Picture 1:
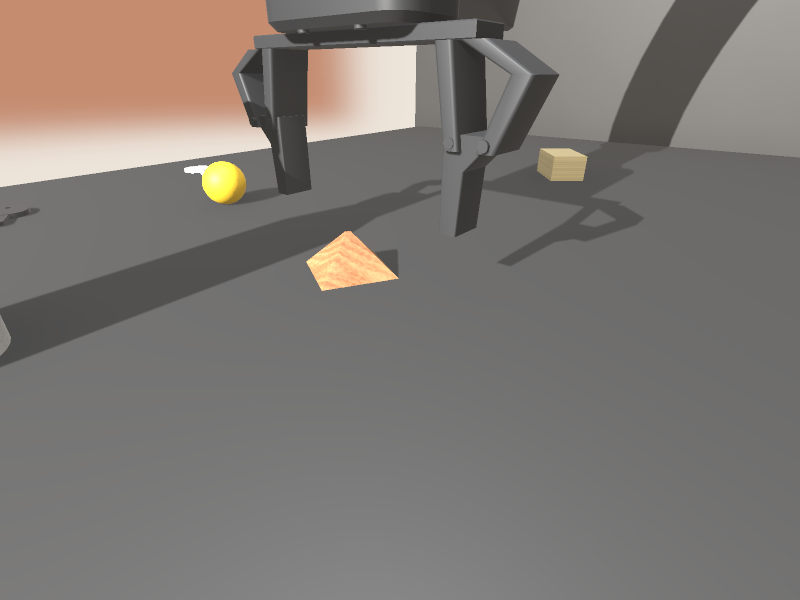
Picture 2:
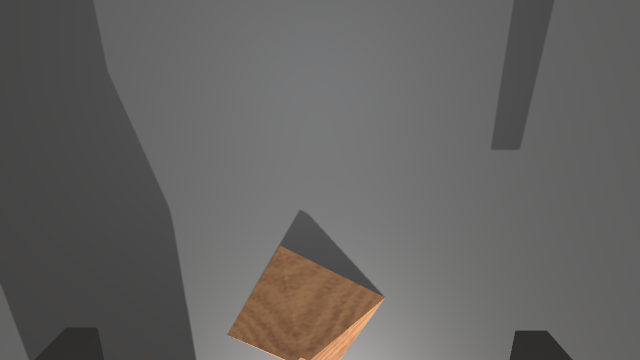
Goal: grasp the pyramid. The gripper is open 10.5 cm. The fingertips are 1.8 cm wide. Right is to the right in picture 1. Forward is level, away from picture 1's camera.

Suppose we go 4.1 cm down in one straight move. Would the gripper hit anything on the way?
Yes
